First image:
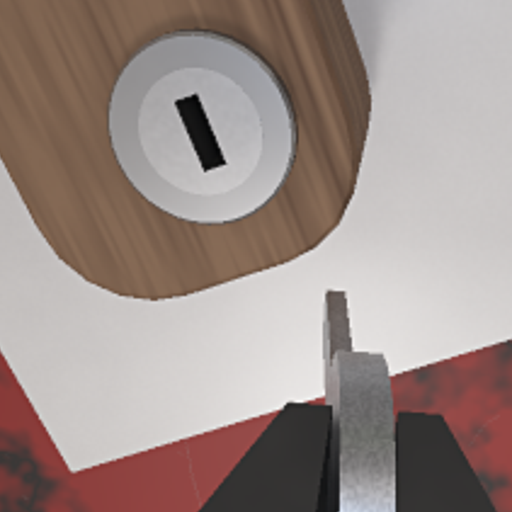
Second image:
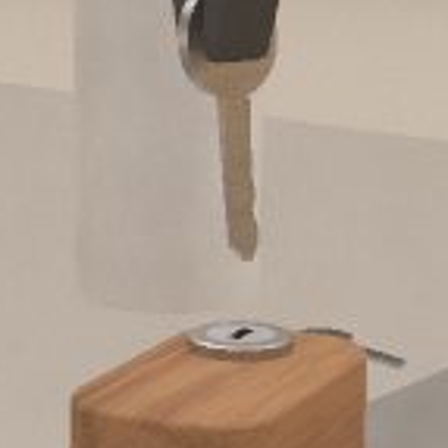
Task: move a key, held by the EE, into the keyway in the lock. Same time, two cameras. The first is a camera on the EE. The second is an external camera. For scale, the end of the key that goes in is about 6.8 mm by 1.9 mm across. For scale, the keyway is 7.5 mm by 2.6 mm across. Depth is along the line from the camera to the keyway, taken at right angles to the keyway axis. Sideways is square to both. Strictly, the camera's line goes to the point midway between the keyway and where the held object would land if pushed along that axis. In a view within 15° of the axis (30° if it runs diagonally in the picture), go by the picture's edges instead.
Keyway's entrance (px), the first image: [200, 133]
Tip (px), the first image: [333, 313]
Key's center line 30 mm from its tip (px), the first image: [343, 441]
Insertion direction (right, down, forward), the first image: [-0.01, -0.47, 0.88]
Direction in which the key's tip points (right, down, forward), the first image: [-0.11, -0.44, 0.89]
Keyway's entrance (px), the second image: [241, 333]
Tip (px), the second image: [246, 259]
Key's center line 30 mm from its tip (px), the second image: [233, 106]
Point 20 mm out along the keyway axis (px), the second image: [243, 228]
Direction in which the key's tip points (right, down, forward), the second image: [0.08, 0.99, 0.14]
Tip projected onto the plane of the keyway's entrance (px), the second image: [245, 305]
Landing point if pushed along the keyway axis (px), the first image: [339, 284]

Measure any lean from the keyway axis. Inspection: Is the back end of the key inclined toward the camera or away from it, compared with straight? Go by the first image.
The back end is inclined 5° toward the camera.

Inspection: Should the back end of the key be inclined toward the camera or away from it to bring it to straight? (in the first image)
The back end should be inclined 5° away from the camera.

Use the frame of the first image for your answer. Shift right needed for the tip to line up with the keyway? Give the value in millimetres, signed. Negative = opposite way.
-20.0

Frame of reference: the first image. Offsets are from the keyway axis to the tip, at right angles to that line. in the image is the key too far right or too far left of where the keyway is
too far right

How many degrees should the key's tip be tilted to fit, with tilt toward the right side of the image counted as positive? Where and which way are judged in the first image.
4°

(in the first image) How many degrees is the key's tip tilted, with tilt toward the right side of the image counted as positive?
-4°

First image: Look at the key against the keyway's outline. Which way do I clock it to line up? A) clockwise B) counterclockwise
B

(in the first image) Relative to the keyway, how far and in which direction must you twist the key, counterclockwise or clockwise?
Twist it 24° counterclockwise.

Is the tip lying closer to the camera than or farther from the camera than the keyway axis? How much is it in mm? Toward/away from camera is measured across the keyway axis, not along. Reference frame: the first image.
Farther, 7.6 mm

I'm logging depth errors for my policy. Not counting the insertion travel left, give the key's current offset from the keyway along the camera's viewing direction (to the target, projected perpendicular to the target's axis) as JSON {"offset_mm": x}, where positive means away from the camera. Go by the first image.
{"offset_mm": 7.6}

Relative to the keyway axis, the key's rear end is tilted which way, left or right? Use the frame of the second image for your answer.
Left
